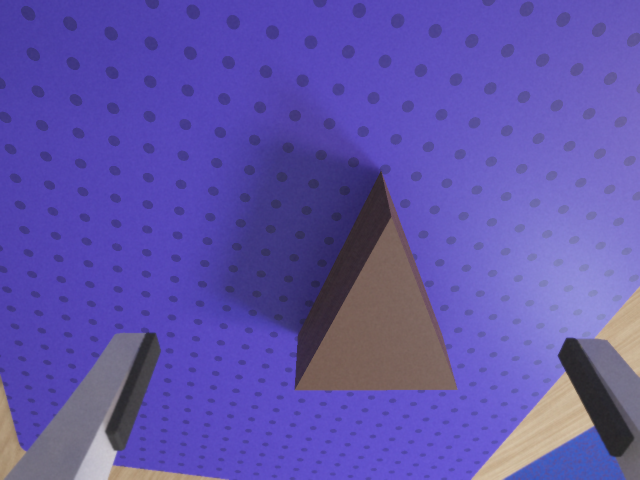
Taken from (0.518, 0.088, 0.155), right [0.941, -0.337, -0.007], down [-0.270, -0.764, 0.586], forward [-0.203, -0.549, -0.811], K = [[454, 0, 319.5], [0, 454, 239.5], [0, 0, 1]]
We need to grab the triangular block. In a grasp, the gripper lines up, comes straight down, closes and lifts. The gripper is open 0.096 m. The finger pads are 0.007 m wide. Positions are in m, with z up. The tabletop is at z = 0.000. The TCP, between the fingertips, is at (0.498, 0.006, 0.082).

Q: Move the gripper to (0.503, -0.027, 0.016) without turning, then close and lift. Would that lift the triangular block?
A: Yes
